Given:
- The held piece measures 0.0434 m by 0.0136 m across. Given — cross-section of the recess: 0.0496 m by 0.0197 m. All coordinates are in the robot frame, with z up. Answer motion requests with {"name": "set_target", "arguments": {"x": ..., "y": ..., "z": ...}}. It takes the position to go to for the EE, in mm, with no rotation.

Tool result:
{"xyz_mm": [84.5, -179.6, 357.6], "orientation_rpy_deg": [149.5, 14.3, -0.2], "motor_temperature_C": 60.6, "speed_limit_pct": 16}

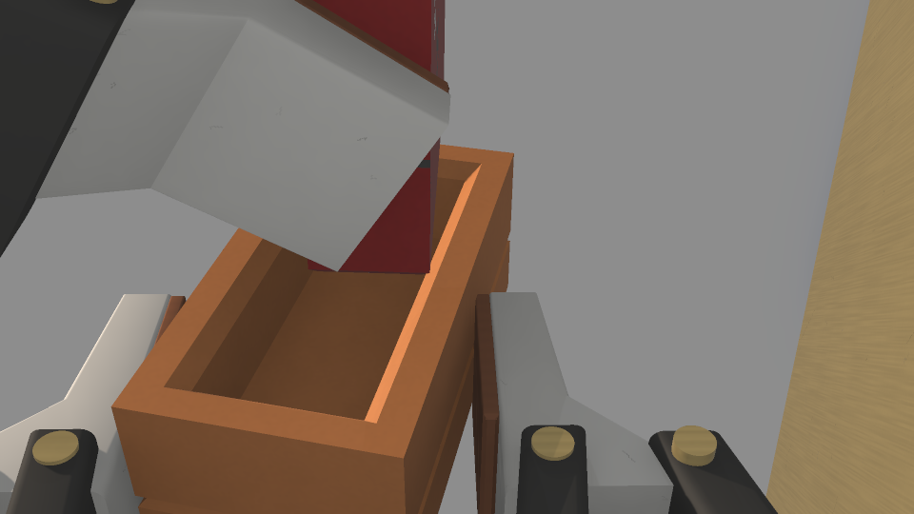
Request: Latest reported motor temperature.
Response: 60.6 C
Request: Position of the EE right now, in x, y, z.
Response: [84.5, -179.6, 357.6]
